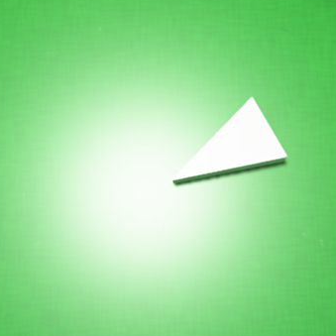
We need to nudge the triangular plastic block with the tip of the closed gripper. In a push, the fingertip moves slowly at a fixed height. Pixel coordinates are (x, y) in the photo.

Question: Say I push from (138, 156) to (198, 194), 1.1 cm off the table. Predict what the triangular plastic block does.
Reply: It slides, and turns counterclockwise by about 25° (seen from above).
